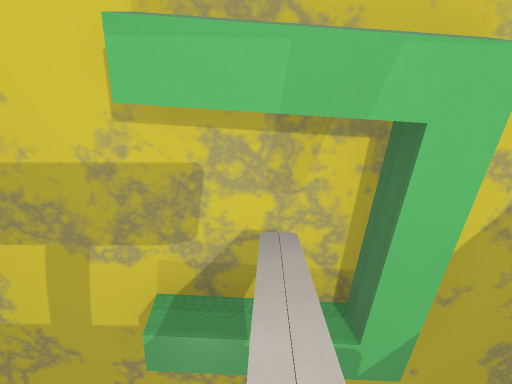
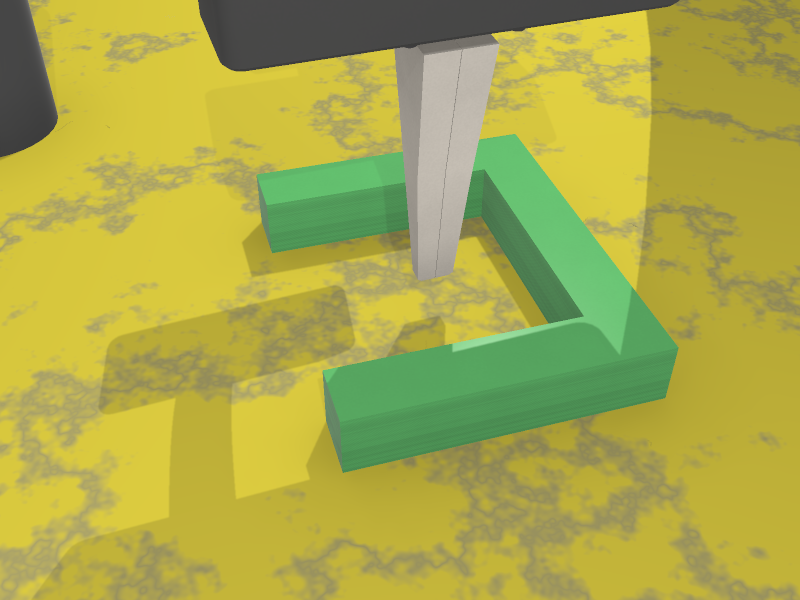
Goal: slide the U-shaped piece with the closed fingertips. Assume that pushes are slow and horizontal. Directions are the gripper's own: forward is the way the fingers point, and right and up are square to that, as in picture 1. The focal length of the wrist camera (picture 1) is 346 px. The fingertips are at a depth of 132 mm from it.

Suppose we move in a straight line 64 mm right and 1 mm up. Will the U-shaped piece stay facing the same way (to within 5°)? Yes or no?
Yes

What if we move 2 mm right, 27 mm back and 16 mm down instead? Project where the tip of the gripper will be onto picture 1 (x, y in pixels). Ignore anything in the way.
(286, 323)

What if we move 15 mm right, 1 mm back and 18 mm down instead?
(311, 275)
